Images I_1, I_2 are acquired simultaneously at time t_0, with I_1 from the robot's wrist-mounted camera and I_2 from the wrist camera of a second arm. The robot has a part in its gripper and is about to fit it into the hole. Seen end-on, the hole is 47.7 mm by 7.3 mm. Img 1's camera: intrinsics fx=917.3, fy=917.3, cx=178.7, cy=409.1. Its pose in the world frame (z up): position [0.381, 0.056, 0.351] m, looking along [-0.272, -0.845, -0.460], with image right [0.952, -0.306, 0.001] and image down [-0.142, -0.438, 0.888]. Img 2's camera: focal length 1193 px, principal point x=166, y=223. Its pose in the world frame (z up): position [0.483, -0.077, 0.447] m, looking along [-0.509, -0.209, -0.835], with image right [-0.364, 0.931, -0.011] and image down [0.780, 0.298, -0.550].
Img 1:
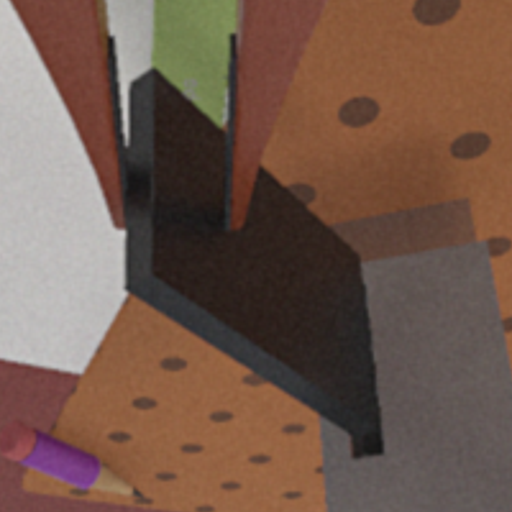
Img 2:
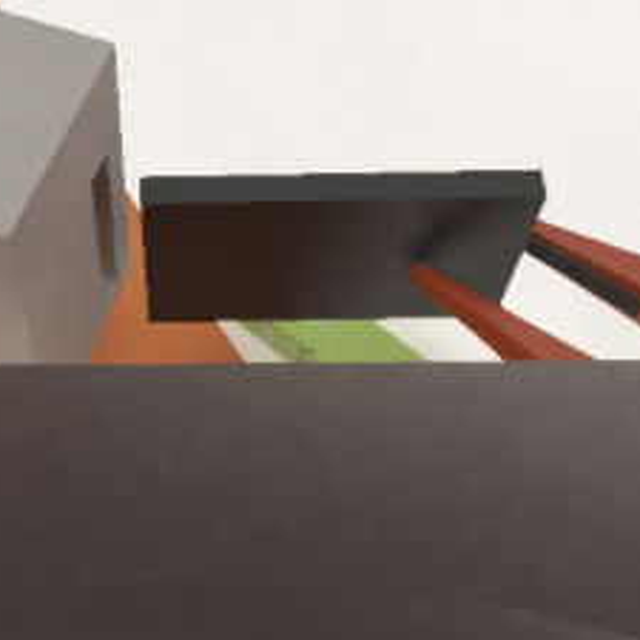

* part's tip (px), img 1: x=358, y=343
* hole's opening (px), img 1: x=359, y=365
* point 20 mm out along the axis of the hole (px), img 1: x=346, y=322
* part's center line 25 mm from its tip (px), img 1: x=299, y=297
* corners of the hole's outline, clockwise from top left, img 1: x=335, y=286, x=364, y=281, x=384, y=454, x=352, y=458
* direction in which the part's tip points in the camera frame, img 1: [0.64, 0.35, 0.69]
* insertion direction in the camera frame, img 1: [0.31, 0.44, 0.85]
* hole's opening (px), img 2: x=106, y=235
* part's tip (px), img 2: x=144, y=255
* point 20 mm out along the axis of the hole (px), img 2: x=197, y=264
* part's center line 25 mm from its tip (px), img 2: x=266, y=253
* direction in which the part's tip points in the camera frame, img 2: [-1.00, 0.02, 0.01]
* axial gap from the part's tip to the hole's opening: 8.9 mm
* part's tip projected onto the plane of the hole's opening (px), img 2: x=104, y=242
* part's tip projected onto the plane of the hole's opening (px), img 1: x=363, y=361
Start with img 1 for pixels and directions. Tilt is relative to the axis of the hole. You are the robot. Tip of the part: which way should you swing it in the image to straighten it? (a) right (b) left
b
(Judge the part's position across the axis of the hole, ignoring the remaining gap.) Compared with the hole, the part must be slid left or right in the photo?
Left
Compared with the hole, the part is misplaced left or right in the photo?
Right
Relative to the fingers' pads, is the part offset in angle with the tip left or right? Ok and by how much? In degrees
right, 38°
